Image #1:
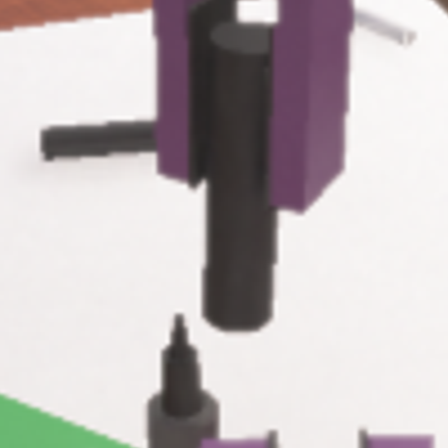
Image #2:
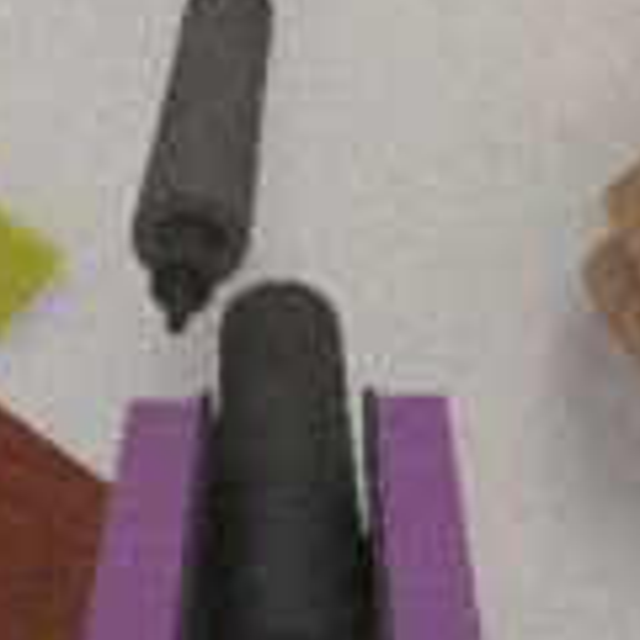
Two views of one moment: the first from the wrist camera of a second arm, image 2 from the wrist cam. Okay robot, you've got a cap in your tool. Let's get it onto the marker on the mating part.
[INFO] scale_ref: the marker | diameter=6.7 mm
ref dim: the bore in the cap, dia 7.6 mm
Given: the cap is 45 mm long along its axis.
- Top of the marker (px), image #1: (178, 317)
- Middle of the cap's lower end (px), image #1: (237, 314)
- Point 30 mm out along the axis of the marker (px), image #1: (173, 140)
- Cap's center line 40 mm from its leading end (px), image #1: (249, 70)
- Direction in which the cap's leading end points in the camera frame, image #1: [-0.09, 0.79, 0.61]
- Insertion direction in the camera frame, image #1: [-0.05, 0.80, 0.59]
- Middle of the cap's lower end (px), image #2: (280, 331)
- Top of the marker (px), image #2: (175, 325)
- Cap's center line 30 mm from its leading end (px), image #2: (289, 544)
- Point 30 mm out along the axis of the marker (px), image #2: (140, 530)
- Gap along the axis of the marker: 2.9 mm
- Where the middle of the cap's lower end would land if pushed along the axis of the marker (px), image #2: (281, 314)
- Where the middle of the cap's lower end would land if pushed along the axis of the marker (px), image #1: (237, 330)
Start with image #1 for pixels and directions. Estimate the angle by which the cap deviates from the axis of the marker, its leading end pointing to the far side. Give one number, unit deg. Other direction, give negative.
1
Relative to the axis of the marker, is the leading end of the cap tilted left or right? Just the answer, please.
Left
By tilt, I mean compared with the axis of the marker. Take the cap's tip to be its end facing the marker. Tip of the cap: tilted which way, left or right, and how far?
2° to the left
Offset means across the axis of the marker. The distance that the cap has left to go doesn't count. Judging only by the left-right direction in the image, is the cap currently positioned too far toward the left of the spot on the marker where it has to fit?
No
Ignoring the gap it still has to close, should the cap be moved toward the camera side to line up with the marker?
No
